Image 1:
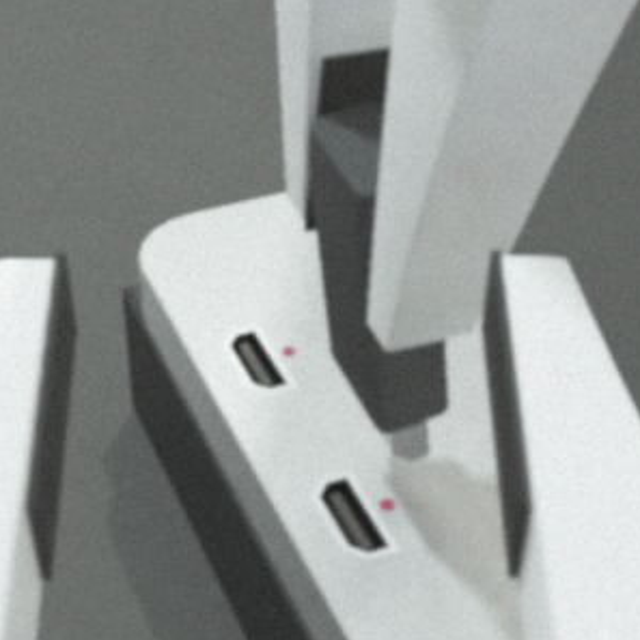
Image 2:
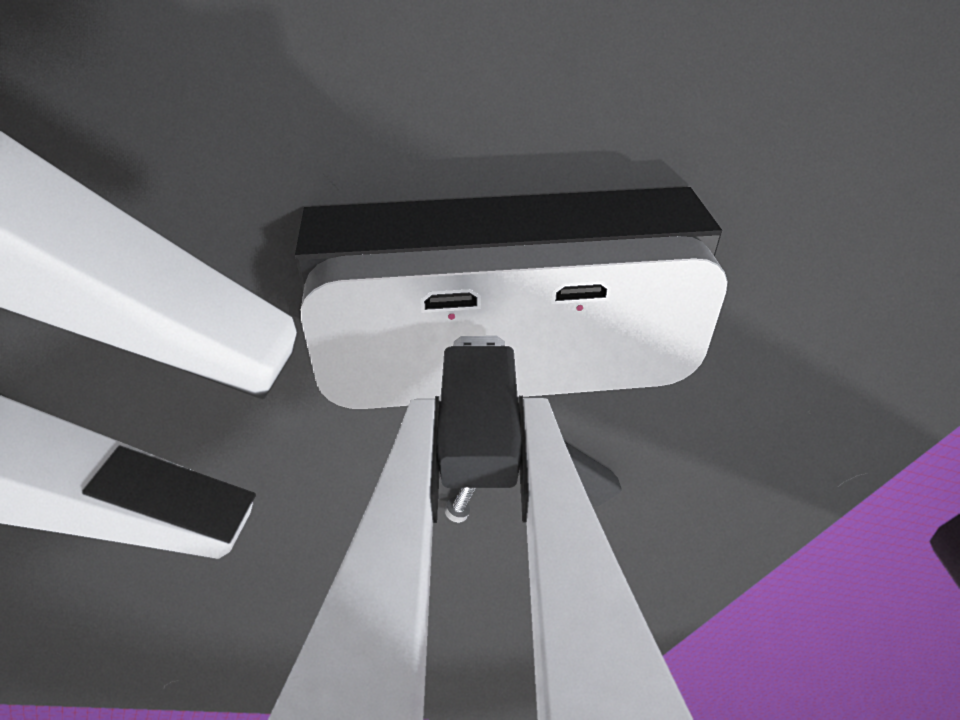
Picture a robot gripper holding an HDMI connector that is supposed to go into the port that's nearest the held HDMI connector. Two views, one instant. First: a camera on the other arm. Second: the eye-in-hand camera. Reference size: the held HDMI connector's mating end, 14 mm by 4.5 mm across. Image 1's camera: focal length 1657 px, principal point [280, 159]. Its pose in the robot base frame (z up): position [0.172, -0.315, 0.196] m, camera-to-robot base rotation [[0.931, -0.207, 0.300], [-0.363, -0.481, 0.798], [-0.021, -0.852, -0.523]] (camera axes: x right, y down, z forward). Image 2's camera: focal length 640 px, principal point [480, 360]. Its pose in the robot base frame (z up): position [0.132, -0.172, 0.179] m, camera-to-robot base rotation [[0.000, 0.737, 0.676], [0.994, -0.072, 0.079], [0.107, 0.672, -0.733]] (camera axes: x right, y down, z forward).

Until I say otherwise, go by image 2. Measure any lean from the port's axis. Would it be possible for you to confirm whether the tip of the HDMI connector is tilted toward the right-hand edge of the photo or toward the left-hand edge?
It is tilted toward the right-hand edge.

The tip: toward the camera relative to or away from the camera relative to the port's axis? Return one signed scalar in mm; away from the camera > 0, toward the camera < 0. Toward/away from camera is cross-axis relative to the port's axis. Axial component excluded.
+9.8

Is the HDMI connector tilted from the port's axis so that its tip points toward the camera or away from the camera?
Away

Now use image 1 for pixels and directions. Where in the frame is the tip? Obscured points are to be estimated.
[392, 425]

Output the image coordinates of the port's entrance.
[350, 516]

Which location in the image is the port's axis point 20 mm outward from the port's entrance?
[350, 400]

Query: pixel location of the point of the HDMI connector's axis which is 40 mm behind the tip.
[373, 206]

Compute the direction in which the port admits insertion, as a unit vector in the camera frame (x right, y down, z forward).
[0.02, 0.85, 0.52]

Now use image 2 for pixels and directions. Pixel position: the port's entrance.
[451, 300]

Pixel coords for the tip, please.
[479, 342]

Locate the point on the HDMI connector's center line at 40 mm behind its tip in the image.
[479, 442]

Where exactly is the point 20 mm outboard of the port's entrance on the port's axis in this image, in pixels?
[456, 349]

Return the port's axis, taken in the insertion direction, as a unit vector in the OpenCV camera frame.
[-0.11, -0.67, 0.73]

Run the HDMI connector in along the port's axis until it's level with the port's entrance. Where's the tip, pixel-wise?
[476, 325]

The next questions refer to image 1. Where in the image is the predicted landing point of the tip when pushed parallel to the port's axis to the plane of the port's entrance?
[391, 466]
